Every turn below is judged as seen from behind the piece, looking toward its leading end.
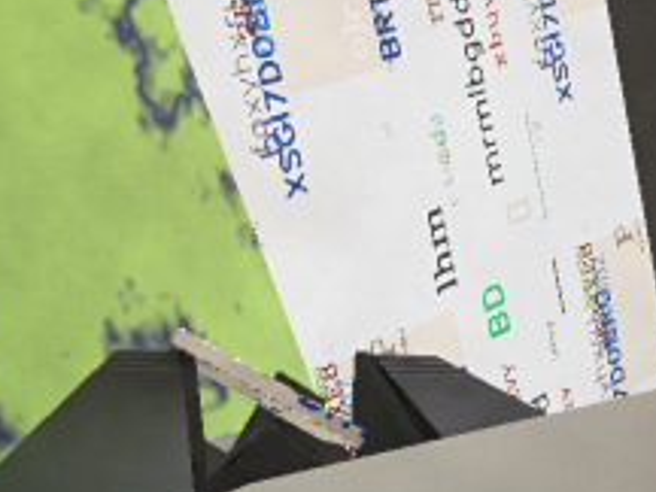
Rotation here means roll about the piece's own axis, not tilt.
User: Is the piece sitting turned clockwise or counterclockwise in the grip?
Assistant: clockwise
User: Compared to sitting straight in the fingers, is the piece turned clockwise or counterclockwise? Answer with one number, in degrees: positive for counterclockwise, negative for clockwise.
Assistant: -28
